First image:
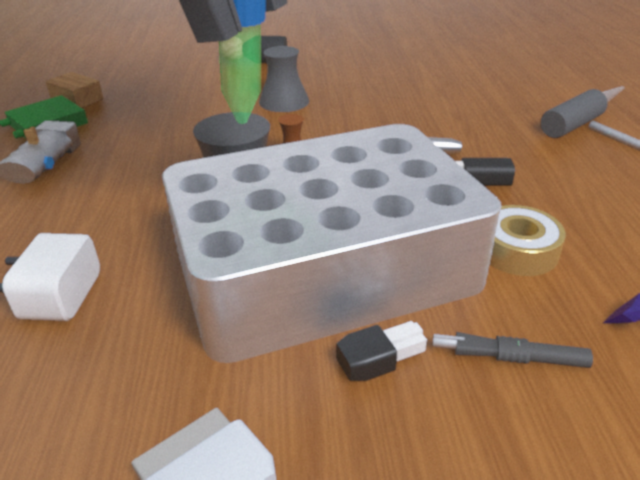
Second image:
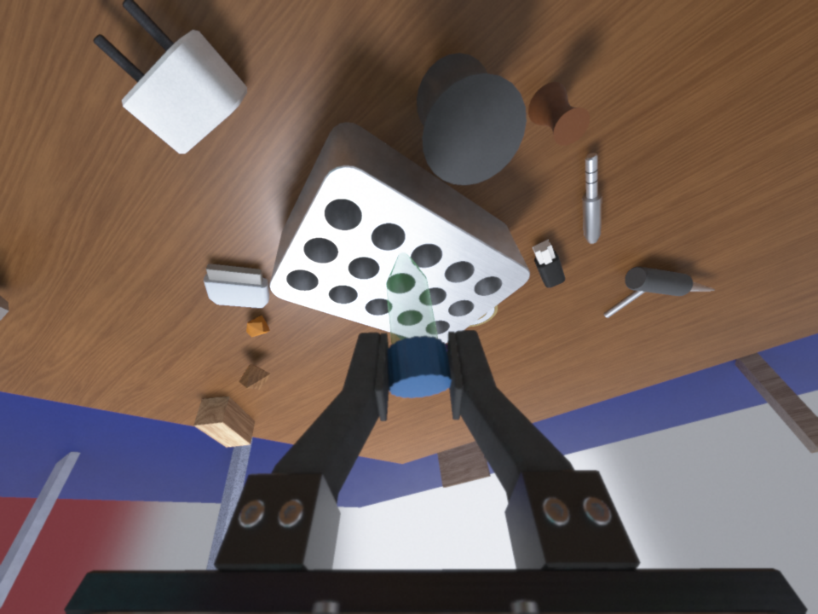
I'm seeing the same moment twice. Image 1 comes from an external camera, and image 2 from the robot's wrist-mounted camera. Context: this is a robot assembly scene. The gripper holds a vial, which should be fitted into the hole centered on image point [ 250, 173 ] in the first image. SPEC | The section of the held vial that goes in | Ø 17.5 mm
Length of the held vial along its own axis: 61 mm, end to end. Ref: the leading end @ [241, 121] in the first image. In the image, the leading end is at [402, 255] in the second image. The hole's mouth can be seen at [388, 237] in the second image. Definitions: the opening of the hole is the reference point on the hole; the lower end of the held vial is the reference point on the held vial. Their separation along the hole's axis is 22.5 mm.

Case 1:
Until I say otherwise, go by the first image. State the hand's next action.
Swing the vial's tail end 4 degrees to the left and 3 degrees further from the camera, pivoting on its leading end. Shift the vial 1.7 mm to the right and 8.8 mm nearer to the camera. Then slide it straight in.
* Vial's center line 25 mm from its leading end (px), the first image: [240, 69]
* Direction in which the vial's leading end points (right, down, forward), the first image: [-0.06, 0.77, 0.63]
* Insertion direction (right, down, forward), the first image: [0.01, 0.80, 0.60]
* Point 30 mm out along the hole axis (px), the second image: [392, 279]
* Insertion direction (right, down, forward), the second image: [-0.11, -0.77, 0.63]
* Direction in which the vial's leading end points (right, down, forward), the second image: [-0.11, -0.83, 0.55]
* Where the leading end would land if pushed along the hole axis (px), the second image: [398, 224]
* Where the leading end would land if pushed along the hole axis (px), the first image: [246, 164]
